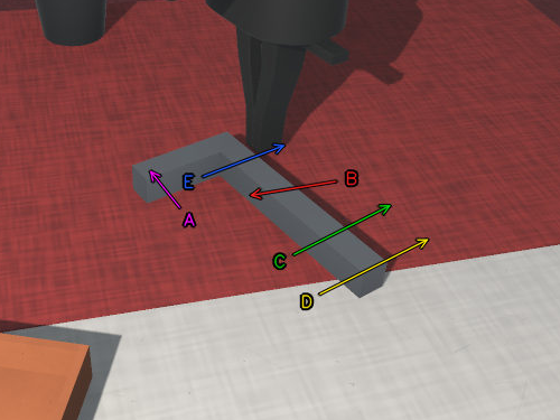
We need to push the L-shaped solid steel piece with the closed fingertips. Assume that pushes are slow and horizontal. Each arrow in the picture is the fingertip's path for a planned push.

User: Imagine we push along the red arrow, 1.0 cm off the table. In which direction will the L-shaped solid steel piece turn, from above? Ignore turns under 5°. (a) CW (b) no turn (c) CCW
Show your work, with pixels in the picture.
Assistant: The push goes from [336, 181] to [251, 195].
In the picture, it goes mostly left.
The center of mass is at [257, 197].
The push's line passes through the center of mass.
Pushing left, through the center of mass, slides it with almost no turn.
Answer: b
